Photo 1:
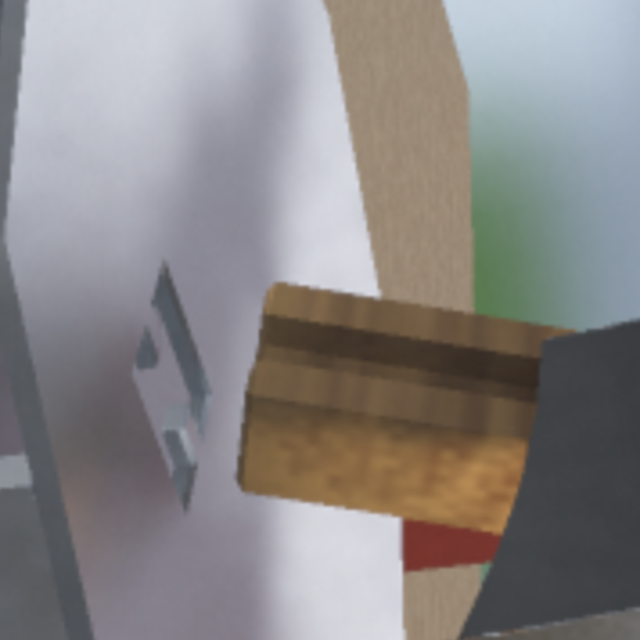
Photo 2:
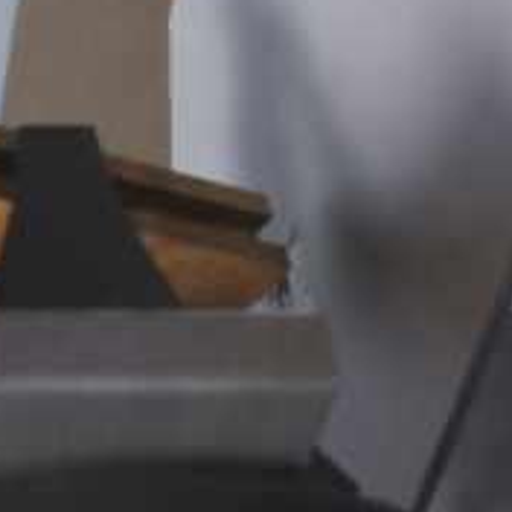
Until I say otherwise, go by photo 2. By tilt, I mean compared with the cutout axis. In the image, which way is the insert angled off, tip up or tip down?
Tip down

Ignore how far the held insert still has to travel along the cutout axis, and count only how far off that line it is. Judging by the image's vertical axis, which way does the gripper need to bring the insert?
Down

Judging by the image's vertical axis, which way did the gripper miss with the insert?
Up

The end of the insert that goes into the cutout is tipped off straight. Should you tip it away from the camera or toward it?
toward

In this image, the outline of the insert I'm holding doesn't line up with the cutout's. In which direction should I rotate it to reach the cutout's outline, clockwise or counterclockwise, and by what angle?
Clockwise, 8.8°.

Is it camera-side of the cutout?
Yes.

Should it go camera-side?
No.
